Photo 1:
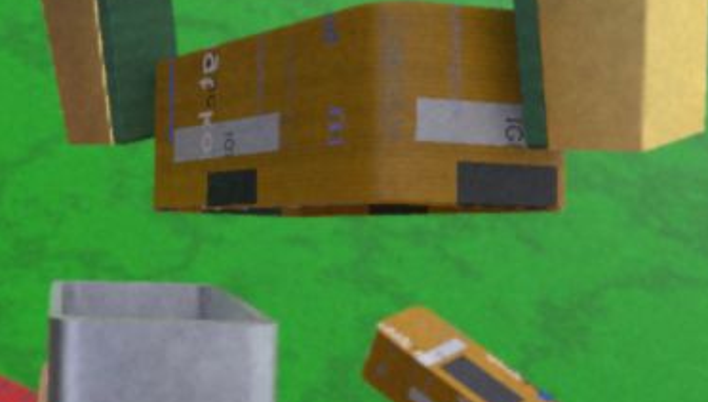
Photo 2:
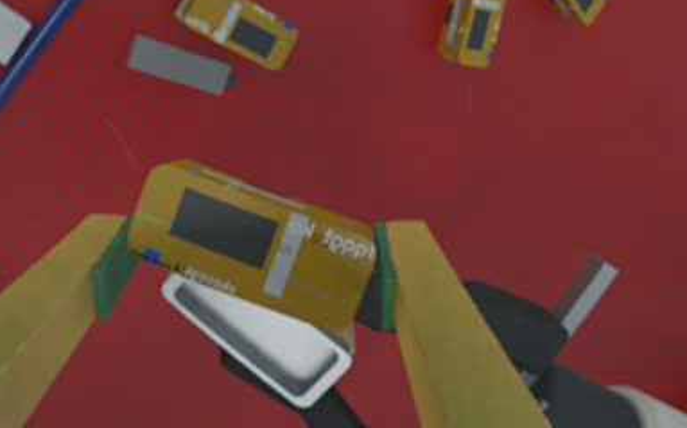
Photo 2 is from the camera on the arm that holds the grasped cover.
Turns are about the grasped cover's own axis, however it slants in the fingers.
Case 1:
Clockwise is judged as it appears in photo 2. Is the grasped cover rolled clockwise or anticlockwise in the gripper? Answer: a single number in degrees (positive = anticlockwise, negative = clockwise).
-19
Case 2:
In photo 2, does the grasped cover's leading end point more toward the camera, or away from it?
away
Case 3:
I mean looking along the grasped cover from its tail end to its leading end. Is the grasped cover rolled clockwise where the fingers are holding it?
yes
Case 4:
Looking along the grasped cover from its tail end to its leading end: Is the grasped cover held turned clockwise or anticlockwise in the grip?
clockwise
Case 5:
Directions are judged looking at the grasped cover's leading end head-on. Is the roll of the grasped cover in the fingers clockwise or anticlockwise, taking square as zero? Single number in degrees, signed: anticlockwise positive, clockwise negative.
19
